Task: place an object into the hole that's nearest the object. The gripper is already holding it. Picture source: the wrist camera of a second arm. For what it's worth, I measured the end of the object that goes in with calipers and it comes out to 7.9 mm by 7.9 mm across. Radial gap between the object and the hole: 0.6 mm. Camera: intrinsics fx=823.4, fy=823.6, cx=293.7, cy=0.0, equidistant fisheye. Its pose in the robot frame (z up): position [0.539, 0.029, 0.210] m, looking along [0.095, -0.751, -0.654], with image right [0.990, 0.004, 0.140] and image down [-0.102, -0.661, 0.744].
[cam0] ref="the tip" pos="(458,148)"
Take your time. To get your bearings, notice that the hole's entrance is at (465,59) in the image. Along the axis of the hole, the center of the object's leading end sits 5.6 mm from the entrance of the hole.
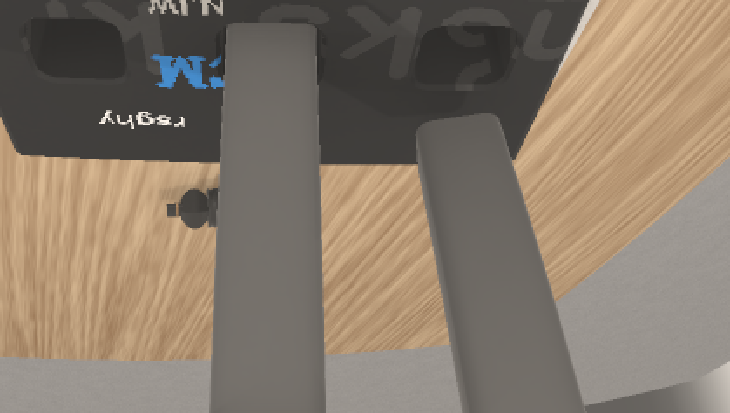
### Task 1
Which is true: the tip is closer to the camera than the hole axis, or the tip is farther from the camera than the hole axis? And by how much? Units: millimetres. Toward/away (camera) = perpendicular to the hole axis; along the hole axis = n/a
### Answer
farther, 6.1 mm
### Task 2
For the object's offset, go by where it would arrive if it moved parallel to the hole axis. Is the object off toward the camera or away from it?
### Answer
away
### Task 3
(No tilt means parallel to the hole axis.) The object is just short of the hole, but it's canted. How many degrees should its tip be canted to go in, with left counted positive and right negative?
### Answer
-4.7°
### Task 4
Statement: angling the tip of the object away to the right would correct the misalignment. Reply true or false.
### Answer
true
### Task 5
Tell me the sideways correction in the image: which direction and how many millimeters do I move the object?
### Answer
Right, 1.9 mm
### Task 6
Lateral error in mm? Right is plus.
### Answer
-1.9 mm
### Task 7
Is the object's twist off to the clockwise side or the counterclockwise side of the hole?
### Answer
counterclockwise
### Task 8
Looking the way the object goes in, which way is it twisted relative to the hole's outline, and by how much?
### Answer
Counterclockwise, 10.1°
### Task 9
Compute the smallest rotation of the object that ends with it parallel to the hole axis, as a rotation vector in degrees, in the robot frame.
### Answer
[16, -1, 2]
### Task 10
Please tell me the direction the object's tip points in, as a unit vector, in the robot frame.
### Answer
[0.11, -0.27, -0.96]
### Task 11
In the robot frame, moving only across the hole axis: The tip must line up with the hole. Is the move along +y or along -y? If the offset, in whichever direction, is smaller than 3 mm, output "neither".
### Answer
+y
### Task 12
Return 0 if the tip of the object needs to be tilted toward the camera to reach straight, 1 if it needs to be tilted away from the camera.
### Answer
0
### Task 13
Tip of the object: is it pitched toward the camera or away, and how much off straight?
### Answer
Away, 15.0°
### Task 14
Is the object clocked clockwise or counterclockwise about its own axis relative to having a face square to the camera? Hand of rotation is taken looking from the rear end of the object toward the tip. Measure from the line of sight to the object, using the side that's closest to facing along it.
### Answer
clockwise
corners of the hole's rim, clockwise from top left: (425,28), (523,29), (501,88), (410,88)
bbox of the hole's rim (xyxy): [410, 28, 523, 88]
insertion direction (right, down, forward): [-0.01, -0.75, 0.66]
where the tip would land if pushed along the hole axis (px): (451,99)
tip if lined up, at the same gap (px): (474,110)
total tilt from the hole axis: 15.7 degrees
